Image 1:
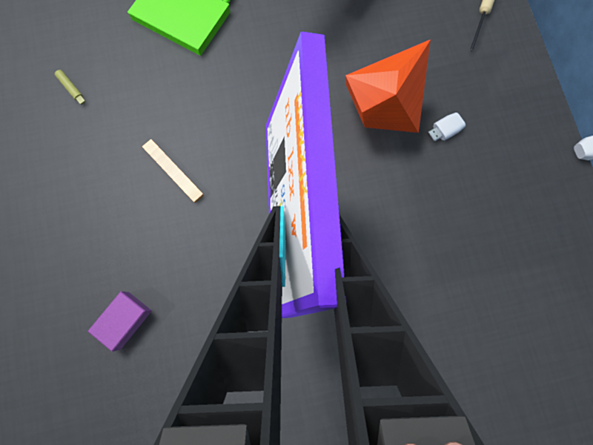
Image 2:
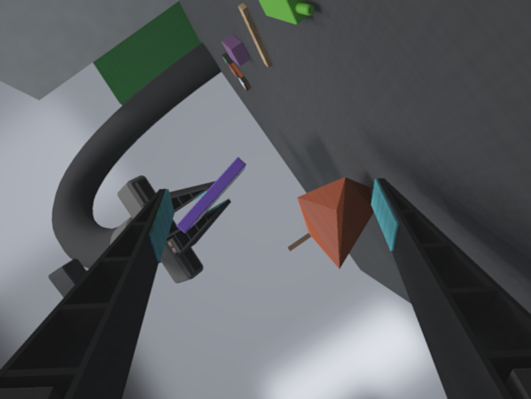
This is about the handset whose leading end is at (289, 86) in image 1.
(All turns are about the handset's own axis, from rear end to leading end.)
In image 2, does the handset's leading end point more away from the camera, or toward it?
toward
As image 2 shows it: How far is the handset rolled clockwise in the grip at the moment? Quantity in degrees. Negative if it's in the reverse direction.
-16.1
